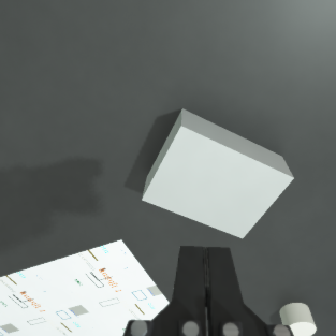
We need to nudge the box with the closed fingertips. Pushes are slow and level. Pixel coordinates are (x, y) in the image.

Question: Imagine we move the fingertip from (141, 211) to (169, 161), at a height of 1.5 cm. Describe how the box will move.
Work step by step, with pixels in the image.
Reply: In the image, it goes mostly up.
The center of mass is at (214, 177).
The push's line passes left of the center of mass.
Pushing up, left of the center of mass, turns it clockwise.
Answer: It slides, and turns clockwise by about 30° (seen from above).
